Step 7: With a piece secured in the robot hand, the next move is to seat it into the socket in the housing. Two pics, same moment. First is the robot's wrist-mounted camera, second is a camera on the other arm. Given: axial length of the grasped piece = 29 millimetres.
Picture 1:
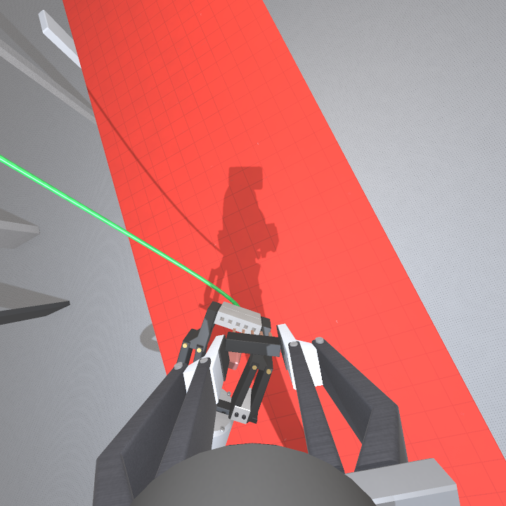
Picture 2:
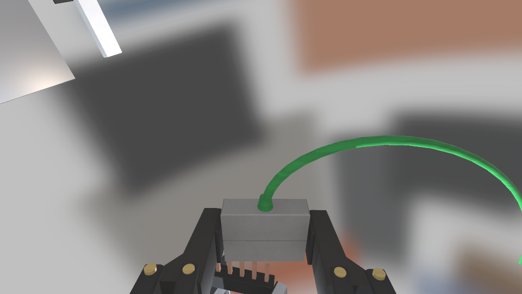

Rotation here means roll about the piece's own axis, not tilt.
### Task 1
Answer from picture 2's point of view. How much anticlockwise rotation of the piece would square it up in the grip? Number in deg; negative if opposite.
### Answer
-17
